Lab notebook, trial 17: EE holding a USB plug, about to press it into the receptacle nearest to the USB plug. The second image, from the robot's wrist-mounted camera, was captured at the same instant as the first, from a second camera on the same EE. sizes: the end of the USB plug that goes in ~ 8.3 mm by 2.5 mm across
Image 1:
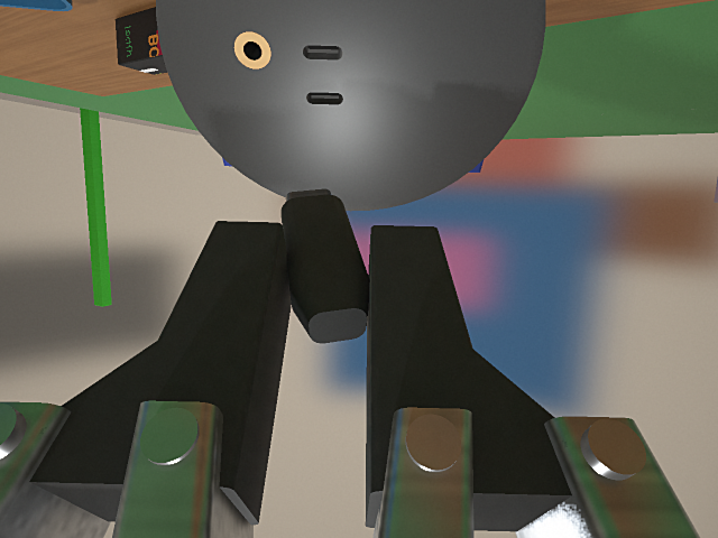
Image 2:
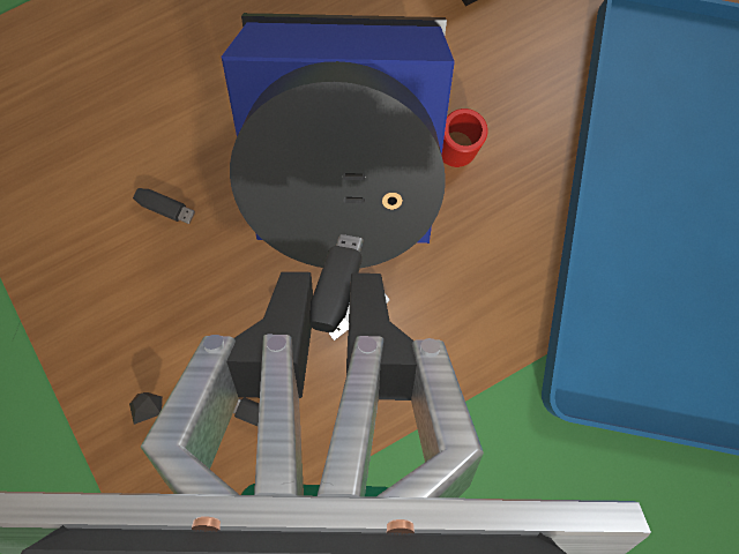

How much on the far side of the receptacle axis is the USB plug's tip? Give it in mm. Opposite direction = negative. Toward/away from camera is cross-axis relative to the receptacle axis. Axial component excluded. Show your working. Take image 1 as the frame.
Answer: Image 1: tip at (308, 195), receptacle at (324, 98)
Image 2: tip at (351, 237), receptacle at (353, 176)
Let g be the gap along the axis, d the offset away from image 1's camera, and s the offset to the right in image 1
s ≈ -0.6 mm
In image 1 it looks 16.9 mm out along the axis: 0.48 g + 0.88 d = 16.9
In image 2 it looks 19.6 mm out along the axis: 0.51 g - 0.85 d - 0.1 s = 19.6
Solving: g = 36.8 mm, d = -0.9 mm
Answer: -0.9
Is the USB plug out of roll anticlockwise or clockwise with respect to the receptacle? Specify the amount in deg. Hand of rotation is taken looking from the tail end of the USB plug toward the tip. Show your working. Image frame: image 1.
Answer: Across its tip, its midline runs from (285, 198) to (330, 193)
Matched to the receptacle, that would run from (285, 198) to (330, 193)
So it's rolled about 0°
Answer: 0 degrees
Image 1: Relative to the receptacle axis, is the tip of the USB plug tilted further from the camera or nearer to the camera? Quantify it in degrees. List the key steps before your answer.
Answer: If it were straight, the USB plug would be seen about 41° from end-on
It's seen about 28° from end-on
Its tail end leans 41 - 28 = 13° nearer to the camera, so its tip points further from the camera
Answer: 13 degrees further
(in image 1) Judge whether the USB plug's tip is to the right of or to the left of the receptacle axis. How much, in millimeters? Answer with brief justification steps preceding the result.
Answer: Tip at (308, 195), receptacle at (324, 98)
Gap along the axis ≈ 36.7 mm
Pushed straight in, it lands at (322, 94)
Its miss has a component of 2.4 px to the left
Scale that way ≈ 4.26 px/mm
Offset = 2.4 / 4.26 = 0.6 mm
Answer: 0.6 mm left
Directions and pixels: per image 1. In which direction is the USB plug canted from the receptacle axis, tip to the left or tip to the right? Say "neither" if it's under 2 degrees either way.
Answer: left
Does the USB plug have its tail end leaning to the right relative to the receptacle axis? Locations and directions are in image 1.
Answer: yes
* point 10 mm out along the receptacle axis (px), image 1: (321, 121)
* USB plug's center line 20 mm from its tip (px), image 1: (323, 259)
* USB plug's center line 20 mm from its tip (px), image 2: (335, 287)
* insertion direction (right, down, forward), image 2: [0.01, -0.68, 0.73]
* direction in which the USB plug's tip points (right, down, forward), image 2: [0.22, -0.80, 0.56]
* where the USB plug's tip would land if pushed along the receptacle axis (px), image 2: (354, 179)
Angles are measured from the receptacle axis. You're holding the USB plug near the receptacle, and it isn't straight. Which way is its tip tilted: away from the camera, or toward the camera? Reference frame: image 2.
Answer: toward
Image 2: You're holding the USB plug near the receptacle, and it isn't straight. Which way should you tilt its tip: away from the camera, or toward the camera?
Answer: away
